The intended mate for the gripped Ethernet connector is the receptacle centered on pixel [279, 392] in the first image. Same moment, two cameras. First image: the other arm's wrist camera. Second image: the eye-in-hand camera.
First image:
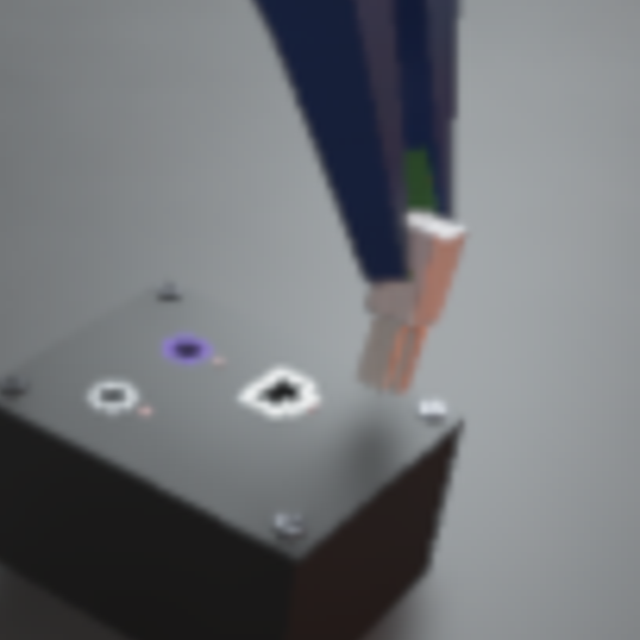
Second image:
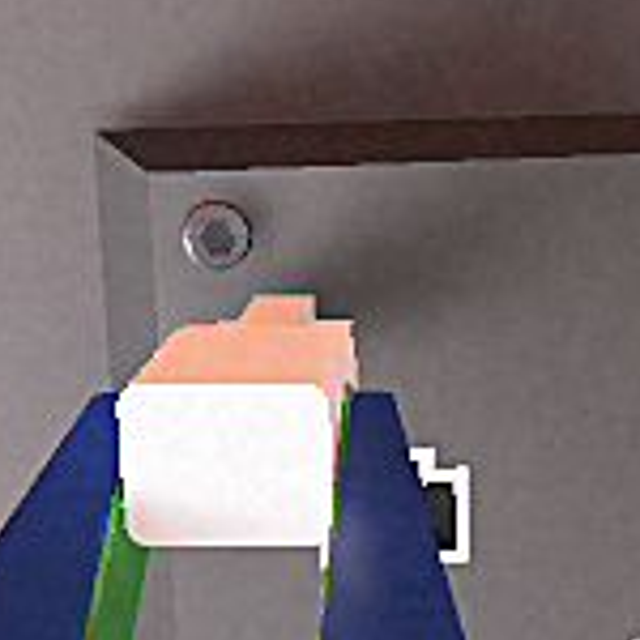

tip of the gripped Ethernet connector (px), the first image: (380, 382)
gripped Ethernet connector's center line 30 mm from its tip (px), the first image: (422, 247)
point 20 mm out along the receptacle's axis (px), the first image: (288, 310)
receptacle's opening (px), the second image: (395, 520)
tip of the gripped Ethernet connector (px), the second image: (287, 357)
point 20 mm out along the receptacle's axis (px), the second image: (453, 583)
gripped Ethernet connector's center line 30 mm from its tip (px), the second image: (237, 446)
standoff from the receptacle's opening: 5.5 mm
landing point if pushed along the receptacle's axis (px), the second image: (275, 345)
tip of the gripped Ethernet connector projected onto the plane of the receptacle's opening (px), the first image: (376, 404)
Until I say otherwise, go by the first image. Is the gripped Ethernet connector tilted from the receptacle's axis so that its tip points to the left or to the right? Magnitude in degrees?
left, 8°
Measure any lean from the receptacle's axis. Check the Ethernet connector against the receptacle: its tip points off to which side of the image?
Left
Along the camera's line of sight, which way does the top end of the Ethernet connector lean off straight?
Away from the camera
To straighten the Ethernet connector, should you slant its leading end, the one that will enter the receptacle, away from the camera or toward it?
away
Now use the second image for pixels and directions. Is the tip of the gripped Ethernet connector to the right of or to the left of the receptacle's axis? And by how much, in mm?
left, 10.7 mm
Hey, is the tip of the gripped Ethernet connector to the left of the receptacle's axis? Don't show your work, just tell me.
yes
